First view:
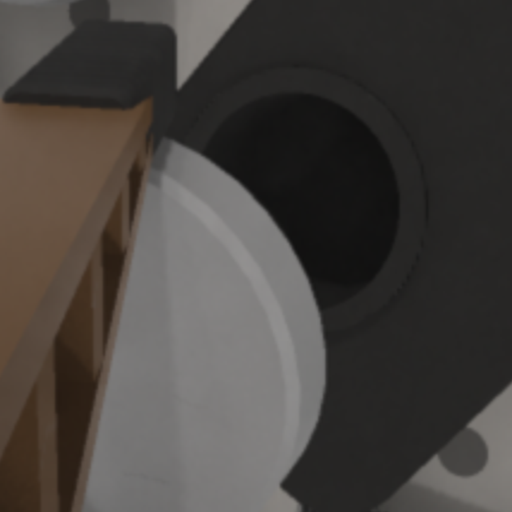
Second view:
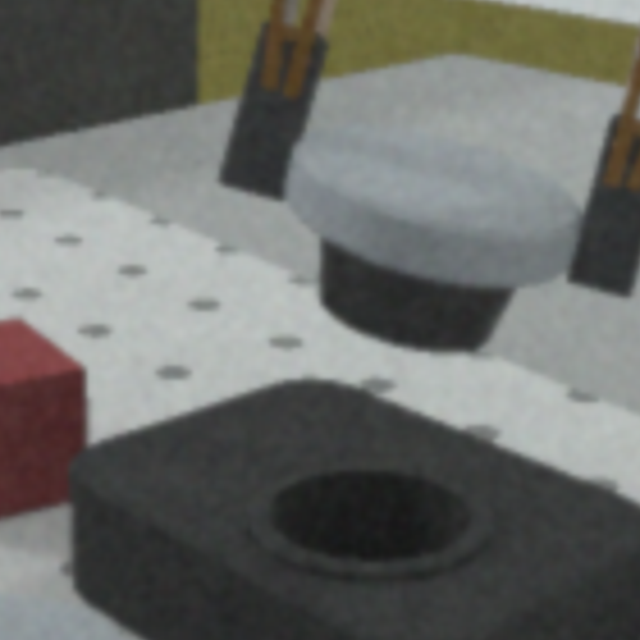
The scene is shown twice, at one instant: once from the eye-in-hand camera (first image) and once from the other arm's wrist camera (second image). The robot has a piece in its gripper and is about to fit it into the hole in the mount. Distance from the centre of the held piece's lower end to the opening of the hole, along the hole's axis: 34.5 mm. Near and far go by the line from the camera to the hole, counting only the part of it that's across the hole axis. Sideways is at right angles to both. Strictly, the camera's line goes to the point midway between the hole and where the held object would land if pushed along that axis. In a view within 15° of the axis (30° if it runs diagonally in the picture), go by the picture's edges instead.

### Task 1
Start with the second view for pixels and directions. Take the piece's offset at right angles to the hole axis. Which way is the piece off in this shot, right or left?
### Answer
It's off to the right.

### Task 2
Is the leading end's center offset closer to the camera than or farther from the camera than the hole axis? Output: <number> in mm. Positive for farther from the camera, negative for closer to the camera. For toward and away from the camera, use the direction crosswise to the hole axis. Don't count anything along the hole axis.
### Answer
+0.5

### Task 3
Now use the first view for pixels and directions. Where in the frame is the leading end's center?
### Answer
(194, 274)

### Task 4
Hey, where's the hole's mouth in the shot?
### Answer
(293, 203)

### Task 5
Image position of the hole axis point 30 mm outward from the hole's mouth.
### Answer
(206, 234)

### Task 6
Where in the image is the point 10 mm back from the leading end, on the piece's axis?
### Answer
(153, 309)

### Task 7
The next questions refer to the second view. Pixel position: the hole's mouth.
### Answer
(369, 513)

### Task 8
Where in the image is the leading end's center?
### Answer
(405, 314)

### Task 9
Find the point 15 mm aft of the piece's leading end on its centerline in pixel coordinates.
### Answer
(428, 224)

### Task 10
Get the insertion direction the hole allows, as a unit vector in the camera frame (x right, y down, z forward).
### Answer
[-0.02, 0.96, 0.29]

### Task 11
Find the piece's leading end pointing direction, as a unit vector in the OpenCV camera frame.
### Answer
[-0.21, 0.92, 0.33]

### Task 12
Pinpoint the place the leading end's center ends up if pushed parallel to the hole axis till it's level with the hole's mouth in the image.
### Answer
(395, 513)

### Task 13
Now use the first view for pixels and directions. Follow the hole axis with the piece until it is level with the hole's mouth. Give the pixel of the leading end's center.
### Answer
(296, 231)

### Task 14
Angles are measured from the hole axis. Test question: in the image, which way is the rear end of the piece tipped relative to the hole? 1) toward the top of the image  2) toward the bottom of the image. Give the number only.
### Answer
2

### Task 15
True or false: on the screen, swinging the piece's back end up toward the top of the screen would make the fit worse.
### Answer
False

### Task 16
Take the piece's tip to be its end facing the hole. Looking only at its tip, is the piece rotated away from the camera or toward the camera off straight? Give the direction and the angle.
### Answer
Toward the camera, 6°

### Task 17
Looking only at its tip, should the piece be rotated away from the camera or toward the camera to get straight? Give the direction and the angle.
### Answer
Away from the camera, 6°
